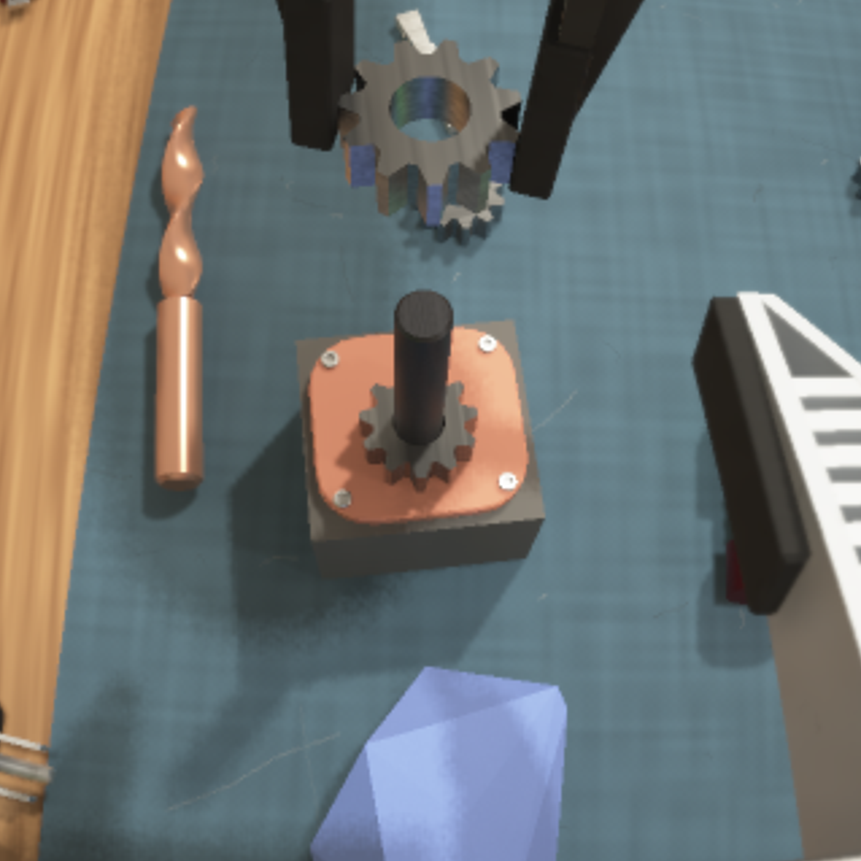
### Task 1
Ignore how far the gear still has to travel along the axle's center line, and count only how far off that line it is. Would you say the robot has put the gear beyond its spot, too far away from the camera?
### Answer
Yes

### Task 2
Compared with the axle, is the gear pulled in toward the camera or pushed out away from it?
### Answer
Pushed out

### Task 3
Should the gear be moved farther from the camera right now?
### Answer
No
